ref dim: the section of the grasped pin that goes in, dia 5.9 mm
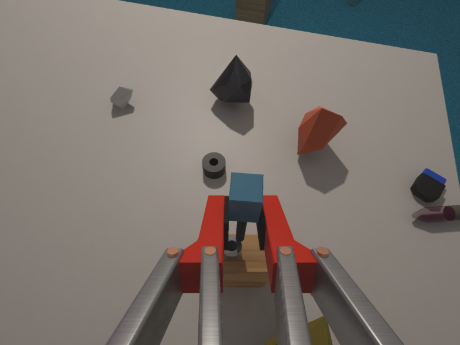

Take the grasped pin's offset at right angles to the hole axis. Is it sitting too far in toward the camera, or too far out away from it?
Too far out away from it

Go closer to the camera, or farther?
Closer.

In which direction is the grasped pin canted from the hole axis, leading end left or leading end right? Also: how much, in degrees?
0°
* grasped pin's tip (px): (239, 237)
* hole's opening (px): (231, 245)
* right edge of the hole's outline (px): (237, 246)
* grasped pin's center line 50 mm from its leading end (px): (244, 206)
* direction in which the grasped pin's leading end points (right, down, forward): [-0.01, 0.52, 0.85]
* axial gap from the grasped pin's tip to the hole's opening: 1.1 mm
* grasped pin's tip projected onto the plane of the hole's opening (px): (239, 237)
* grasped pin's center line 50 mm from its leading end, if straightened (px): (244, 206)
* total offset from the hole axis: 7.8 mm
